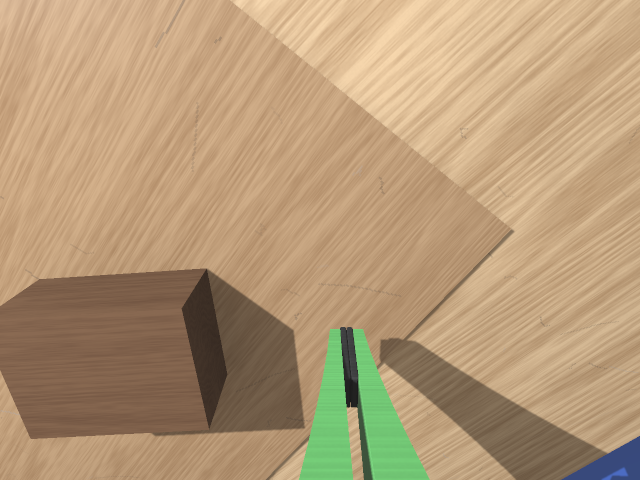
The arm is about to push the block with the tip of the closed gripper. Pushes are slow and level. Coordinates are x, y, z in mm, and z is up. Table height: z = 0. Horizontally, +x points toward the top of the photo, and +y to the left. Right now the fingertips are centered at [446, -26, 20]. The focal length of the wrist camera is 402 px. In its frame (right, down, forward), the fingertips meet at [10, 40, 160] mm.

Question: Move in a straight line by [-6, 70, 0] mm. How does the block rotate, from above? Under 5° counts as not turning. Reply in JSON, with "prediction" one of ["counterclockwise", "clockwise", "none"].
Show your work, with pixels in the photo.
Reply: The push goes from [345, 340] to [171, 351].
In the photo, it goes mostly left.
The center of mass is at [120, 351]. Projected to the push's height, it's at [117, 356].
The push's line passes through the center of mass.
Pushing left, through the center of mass, slides it with almost no turn.
Answer: {"prediction": "none"}

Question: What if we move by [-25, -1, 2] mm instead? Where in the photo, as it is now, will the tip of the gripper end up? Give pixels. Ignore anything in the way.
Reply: [346, 393]

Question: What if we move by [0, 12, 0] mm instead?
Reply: [317, 340]
